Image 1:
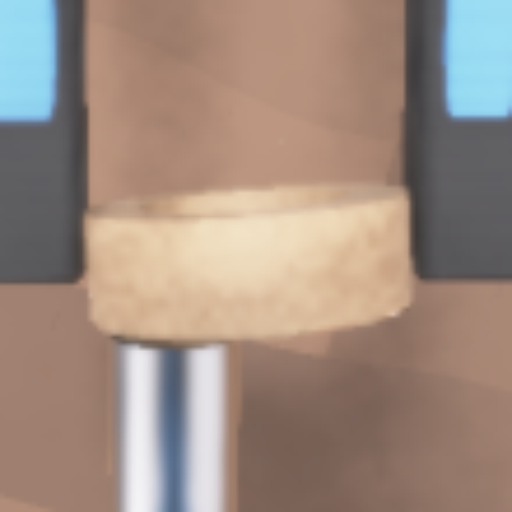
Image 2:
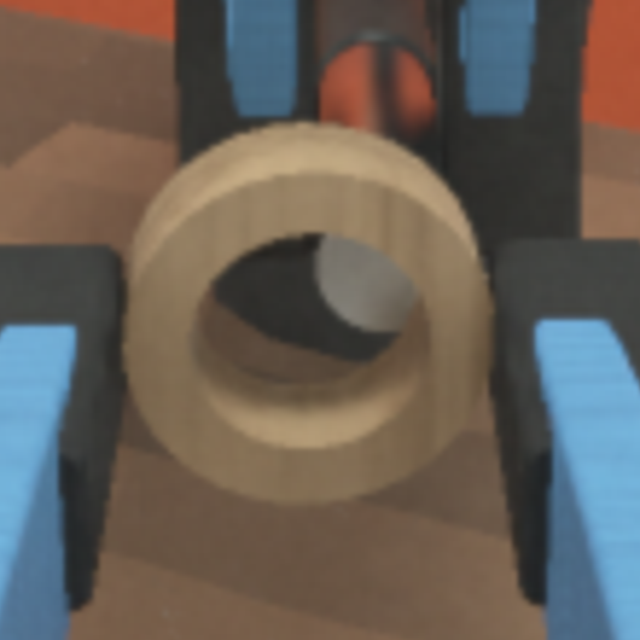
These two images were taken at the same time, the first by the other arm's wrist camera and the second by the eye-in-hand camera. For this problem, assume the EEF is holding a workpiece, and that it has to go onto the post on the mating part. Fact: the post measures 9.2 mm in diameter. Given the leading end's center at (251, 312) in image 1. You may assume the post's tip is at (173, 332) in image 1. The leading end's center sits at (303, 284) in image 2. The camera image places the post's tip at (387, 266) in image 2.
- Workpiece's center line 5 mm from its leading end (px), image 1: (247, 241)
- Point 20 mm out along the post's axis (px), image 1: (173, 40)
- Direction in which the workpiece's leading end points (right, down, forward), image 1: [0.07, 0.97, 0.22]
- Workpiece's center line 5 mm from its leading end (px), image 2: (307, 321)
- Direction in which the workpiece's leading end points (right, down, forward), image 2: [-0.08, -0.35, 0.93]
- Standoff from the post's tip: 1 mm
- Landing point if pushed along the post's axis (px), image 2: (303, 277)
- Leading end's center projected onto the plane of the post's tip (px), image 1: (251, 330)

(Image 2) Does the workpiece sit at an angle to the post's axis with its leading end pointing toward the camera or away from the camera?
Toward

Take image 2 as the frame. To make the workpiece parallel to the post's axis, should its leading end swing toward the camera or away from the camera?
Away

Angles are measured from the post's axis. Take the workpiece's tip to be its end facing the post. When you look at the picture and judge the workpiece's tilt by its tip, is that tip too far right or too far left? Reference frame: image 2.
The tip is too far left.

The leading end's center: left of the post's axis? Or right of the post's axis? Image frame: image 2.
Left

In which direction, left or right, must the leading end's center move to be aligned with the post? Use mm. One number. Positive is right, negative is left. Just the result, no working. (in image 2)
5

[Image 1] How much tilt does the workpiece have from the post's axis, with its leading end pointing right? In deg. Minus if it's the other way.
4

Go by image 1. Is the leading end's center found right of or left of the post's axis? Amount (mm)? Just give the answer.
Right, 5 mm

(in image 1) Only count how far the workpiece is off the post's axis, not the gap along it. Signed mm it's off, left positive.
-5 mm
